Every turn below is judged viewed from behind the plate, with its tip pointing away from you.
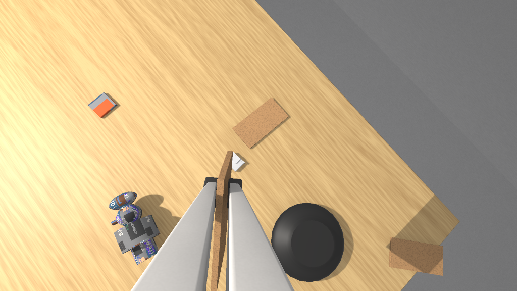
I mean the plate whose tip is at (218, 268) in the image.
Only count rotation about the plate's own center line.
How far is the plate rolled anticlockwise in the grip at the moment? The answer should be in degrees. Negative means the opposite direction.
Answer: -6

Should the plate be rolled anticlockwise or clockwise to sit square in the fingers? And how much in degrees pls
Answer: 6° anticlockwise
